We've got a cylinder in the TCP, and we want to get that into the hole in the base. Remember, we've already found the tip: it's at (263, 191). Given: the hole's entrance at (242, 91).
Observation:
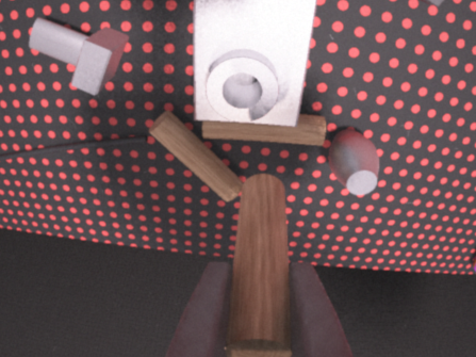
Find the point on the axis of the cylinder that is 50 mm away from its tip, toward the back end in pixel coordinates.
(259, 301)
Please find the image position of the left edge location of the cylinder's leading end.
(241, 190)
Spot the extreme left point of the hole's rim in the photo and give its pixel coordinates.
(221, 90)
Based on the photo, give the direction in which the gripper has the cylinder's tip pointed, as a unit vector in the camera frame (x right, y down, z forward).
[0.04, -0.67, 0.75]
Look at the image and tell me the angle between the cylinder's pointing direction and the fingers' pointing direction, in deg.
7 degrees
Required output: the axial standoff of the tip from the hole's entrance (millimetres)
34 mm
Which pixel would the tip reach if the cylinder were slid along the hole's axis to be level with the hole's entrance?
(262, 143)
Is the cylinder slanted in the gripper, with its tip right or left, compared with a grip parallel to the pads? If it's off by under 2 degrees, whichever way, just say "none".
none
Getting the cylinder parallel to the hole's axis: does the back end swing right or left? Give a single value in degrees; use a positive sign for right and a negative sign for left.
1
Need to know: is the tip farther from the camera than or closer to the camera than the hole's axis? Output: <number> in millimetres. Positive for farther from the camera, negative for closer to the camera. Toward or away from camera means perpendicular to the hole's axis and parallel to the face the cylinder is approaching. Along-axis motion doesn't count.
26
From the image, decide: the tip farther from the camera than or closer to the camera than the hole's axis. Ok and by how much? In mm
Farther, 26 mm
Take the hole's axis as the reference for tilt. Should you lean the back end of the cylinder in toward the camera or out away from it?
away
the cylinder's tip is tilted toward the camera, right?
no
